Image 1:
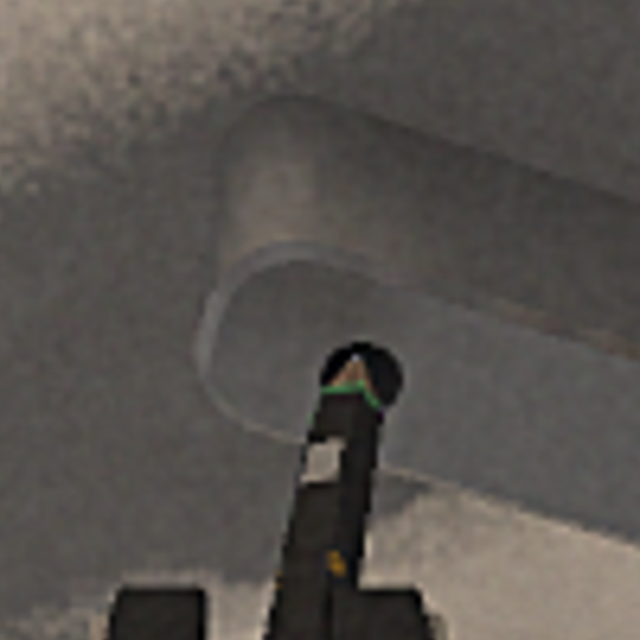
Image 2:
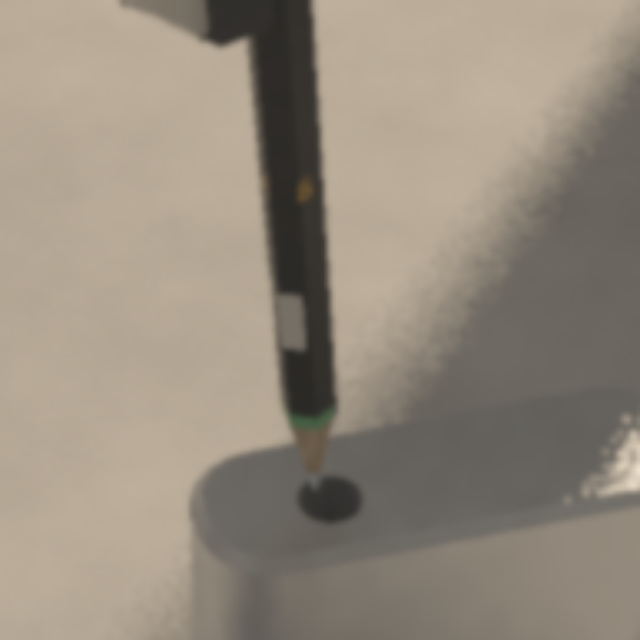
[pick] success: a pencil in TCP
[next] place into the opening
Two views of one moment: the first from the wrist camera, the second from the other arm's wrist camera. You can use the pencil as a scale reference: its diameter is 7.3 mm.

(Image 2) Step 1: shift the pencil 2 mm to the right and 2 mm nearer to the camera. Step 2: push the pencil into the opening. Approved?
No. Swing the pencil's rear end 5.4° to the right and 3.4° further from the camera, pivoting on its leading end. Then make that move, and slide it straight in.
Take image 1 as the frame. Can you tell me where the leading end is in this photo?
[357, 358]
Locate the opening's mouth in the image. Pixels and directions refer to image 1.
[361, 380]
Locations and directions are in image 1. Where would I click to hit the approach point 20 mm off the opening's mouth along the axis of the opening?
[370, 465]
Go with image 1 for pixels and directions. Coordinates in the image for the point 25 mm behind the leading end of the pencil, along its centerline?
[339, 462]
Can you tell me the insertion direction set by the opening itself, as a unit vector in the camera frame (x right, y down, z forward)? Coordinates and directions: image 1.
[0.00, -0.37, 0.93]
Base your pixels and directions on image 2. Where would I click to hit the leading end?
[315, 487]
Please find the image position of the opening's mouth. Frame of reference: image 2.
[330, 499]
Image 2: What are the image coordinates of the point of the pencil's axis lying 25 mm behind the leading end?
[304, 343]
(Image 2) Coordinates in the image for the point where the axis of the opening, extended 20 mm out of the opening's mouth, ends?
[338, 379]
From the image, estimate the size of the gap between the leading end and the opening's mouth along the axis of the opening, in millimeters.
0 mm
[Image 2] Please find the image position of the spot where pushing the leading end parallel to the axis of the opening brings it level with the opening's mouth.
[315, 488]
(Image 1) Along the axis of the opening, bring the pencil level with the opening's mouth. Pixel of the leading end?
[357, 357]
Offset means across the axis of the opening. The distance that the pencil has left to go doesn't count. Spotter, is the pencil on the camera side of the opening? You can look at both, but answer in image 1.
Yes
